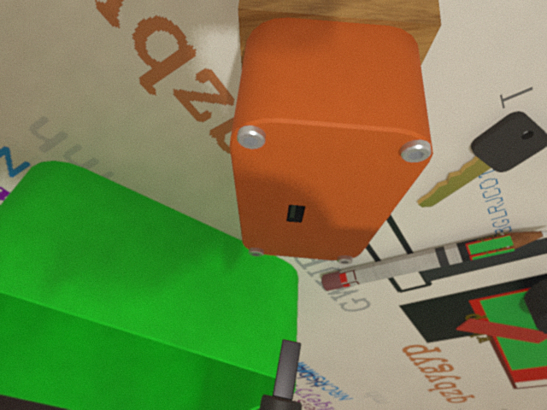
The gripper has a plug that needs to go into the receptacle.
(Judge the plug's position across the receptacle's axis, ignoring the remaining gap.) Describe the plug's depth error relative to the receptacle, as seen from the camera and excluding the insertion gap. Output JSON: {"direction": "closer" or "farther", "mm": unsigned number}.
{"direction": "closer", "mm": 9}
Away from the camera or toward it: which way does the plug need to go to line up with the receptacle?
away
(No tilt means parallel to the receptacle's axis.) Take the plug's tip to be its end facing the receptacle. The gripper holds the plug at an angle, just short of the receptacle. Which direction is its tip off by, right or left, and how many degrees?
Right, 7 degrees
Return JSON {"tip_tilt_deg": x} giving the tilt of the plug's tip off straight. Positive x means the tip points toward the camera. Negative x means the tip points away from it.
{"tip_tilt_deg": -3}
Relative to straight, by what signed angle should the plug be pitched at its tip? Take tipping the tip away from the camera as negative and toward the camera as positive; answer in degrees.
+3°
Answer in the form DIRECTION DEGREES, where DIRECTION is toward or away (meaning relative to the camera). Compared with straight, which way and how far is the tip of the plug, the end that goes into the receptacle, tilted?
away 3
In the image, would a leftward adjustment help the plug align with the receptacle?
Yes
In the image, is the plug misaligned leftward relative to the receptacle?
No
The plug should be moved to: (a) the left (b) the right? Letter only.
a
